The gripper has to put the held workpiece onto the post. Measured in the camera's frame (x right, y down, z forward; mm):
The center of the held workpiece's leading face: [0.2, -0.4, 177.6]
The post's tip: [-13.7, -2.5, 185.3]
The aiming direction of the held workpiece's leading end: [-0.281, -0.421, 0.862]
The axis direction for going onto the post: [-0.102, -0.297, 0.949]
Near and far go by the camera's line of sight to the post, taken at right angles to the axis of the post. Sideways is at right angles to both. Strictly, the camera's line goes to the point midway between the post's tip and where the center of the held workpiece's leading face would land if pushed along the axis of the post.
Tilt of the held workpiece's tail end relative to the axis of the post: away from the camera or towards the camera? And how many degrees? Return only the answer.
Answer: Away, 10 degrees
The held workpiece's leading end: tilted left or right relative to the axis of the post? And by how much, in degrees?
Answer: Left, 9 degrees
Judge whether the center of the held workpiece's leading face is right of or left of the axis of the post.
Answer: Right
